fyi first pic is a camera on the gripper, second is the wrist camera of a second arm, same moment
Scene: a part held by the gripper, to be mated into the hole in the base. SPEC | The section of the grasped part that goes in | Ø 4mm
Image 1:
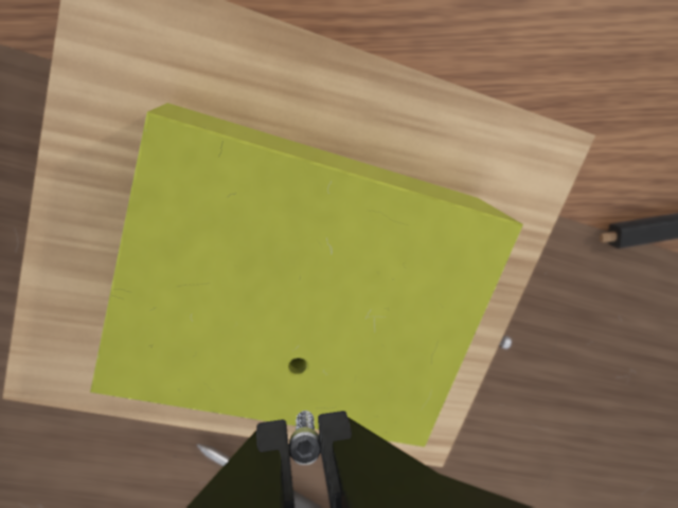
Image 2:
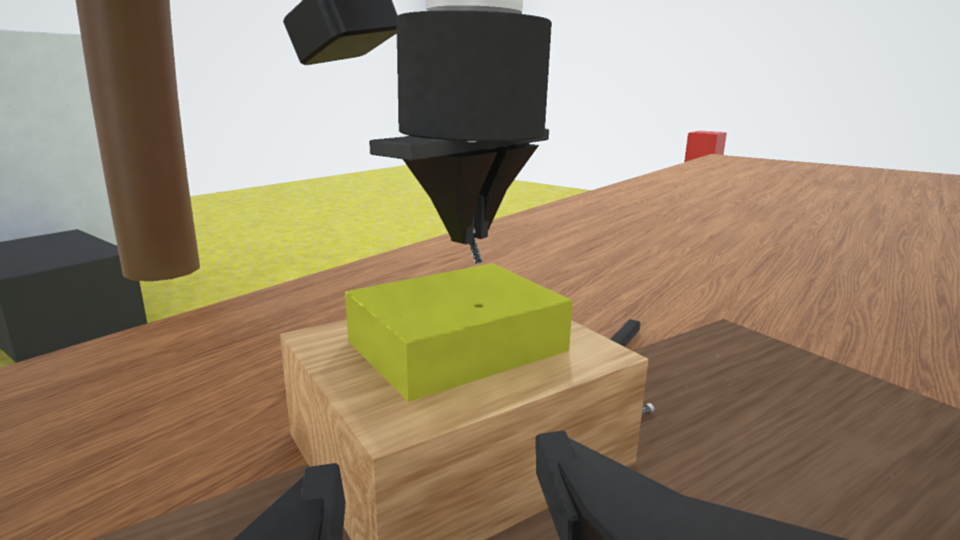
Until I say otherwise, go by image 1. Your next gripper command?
Swing the part's back end 3° to the right and 21° away from the viewer, pivoting on its tip. Then slide it straight in.
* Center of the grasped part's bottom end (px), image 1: (305, 418)
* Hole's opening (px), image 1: (297, 367)
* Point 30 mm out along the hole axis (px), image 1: (309, 445)
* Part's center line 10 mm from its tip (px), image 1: (305, 434)
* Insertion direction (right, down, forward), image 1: [-0.16, -0.34, 0.93]
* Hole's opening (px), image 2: (479, 305)
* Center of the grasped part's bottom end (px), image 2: (479, 263)
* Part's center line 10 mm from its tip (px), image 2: (472, 243)
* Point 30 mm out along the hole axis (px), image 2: (480, 246)
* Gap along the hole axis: 21.6 mm
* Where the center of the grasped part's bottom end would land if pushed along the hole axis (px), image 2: (478, 305)
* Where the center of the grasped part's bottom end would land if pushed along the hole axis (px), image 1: (297, 366)

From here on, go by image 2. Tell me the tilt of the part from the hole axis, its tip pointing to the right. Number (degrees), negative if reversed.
19

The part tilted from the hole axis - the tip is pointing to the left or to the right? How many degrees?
19° right
